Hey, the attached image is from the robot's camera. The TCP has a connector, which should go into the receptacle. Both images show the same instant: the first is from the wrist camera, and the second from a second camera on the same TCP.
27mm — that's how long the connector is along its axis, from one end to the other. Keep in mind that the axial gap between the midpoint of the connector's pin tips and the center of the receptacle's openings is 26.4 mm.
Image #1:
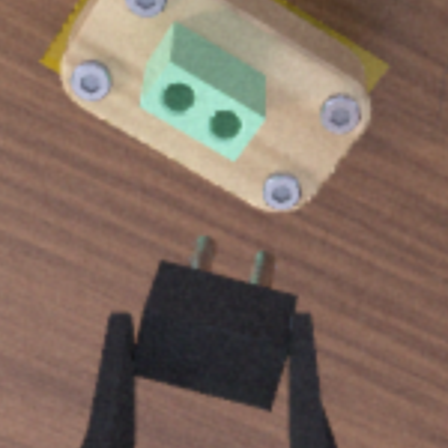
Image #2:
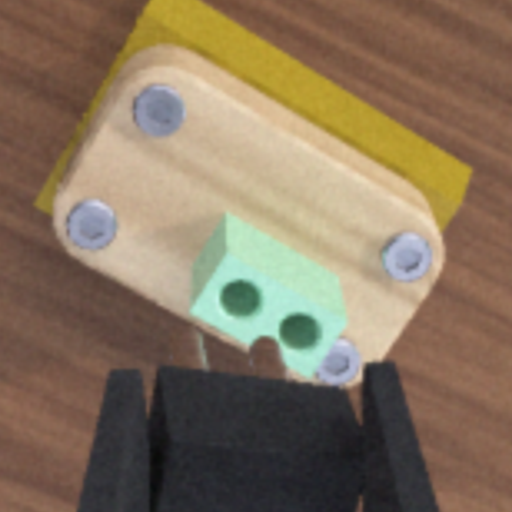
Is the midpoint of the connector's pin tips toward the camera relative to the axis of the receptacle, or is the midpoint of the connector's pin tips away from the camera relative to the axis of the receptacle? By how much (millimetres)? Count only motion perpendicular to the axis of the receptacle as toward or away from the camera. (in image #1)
away, 7.5 mm
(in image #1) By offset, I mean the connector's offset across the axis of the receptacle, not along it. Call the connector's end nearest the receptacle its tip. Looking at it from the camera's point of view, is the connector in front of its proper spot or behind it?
behind
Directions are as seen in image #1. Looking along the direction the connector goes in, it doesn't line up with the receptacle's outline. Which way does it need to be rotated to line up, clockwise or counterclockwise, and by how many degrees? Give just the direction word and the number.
clockwise 20
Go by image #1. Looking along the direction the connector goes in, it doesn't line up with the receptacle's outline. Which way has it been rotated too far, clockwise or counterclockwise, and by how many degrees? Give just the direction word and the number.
counterclockwise 20
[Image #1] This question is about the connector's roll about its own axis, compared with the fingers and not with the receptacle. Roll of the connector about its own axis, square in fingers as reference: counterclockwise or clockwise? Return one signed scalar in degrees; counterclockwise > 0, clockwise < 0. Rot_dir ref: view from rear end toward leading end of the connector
-13
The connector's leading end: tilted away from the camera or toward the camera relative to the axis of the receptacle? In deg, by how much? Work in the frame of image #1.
away, 4 deg
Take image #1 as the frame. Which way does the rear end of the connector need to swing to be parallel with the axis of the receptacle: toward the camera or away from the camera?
away
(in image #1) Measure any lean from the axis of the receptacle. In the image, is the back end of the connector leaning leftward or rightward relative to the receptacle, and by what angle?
Leftward, 6°
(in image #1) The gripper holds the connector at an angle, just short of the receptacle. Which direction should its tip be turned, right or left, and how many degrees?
Left, 6 degrees
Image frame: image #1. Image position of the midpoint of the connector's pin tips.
(234,254)
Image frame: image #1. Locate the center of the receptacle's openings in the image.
(202,112)
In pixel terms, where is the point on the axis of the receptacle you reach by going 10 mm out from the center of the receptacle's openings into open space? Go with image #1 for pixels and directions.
(200,144)
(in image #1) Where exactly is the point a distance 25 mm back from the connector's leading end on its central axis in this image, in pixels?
(210,351)
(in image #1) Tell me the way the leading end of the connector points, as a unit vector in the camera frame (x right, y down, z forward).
[0.11, -0.44, 0.89]
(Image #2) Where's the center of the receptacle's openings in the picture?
(269,317)
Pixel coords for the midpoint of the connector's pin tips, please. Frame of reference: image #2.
(225,344)
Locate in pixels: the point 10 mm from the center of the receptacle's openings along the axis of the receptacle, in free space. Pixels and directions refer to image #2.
(272,350)
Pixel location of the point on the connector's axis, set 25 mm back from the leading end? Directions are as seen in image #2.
(257,480)
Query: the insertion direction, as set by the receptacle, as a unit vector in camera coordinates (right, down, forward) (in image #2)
[-0.06, -0.42, 0.91]
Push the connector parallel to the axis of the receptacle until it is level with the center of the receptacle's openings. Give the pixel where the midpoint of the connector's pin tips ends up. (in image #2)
(223,254)
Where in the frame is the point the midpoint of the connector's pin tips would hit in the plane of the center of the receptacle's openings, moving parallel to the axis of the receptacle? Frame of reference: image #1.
(237,160)
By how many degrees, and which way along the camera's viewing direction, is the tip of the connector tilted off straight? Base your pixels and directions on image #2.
5° toward the camera
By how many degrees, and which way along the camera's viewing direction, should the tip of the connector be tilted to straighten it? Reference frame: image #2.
5° away from the camera
